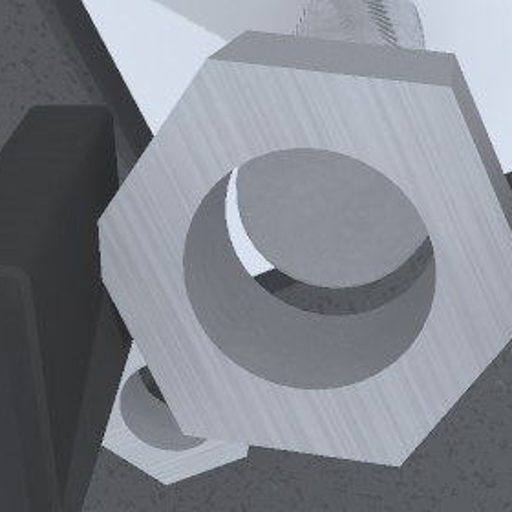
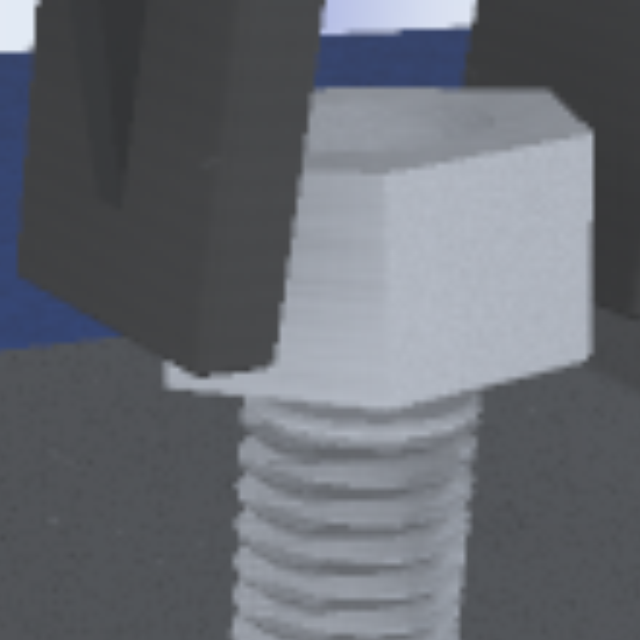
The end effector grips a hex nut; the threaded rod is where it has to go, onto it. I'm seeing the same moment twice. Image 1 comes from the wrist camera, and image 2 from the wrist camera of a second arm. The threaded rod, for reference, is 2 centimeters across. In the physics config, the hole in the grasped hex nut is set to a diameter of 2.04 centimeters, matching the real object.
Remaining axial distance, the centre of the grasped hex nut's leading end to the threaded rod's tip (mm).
3.7 mm
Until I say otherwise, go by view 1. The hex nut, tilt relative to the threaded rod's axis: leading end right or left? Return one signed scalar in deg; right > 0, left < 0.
4
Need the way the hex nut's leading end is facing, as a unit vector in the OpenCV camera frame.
[0.13, -0.34, 0.93]
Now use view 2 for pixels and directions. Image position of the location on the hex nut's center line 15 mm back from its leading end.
(361, 152)
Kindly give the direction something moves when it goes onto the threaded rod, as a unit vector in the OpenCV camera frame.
[-0.03, 0.89, 0.45]
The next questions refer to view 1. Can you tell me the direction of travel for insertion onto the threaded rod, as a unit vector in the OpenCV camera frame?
[0.07, -0.41, 0.91]
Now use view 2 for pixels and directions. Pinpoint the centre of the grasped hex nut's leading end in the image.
(366, 342)
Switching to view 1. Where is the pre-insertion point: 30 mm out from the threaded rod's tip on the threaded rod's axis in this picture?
(311, 338)
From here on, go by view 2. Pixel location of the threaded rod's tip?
(361, 386)
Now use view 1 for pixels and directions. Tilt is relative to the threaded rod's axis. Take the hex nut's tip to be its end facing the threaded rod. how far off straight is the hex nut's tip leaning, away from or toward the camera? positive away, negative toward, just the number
+4°
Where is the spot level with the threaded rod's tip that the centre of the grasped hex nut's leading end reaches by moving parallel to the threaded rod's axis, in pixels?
(334, 200)
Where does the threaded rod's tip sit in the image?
(334, 199)
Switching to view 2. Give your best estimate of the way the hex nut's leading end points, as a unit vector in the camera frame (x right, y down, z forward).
[0.06, 0.90, 0.43]
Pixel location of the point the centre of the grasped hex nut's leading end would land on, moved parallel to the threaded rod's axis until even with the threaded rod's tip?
(363, 386)
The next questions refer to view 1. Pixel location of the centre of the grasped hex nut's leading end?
(332, 214)
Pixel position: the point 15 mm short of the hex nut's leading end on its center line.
(311, 265)
